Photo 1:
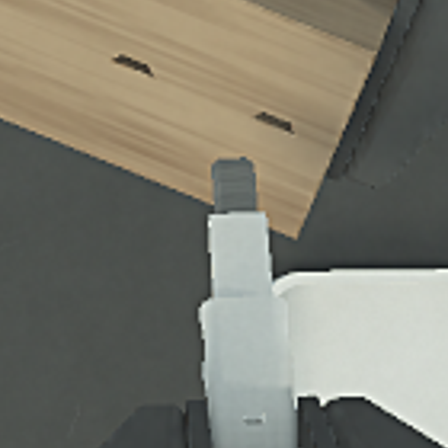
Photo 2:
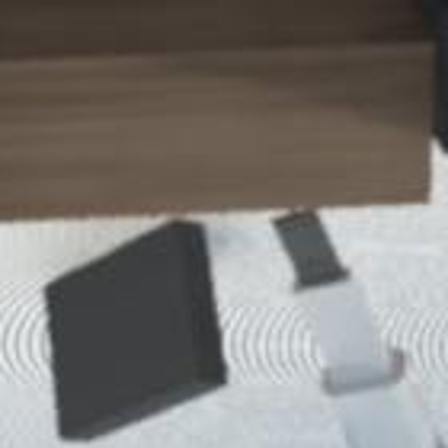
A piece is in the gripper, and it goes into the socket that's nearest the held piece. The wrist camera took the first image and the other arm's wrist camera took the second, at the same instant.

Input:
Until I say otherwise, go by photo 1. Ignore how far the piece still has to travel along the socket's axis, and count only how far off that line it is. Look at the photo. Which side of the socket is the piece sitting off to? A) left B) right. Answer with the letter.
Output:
A
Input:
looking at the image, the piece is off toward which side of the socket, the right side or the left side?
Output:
the left side
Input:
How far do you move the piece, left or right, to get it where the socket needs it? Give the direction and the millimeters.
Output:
2.6 mm right
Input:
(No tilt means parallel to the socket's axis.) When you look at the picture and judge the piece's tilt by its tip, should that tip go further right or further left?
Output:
The tip should go further right.
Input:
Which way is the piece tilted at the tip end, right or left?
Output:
Left
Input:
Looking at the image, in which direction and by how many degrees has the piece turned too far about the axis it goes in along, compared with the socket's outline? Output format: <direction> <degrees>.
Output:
counterclockwise 13.3
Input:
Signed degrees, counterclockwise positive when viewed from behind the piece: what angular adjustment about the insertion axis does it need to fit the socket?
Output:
-13.3
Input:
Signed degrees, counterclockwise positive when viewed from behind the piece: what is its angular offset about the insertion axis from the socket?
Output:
+13.3
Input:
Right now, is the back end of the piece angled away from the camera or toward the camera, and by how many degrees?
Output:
Away from the camera, 3.6 degrees
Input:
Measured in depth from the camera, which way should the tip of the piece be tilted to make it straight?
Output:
Away from the camera
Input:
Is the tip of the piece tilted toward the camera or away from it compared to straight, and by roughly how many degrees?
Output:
Toward the camera, 3.6°
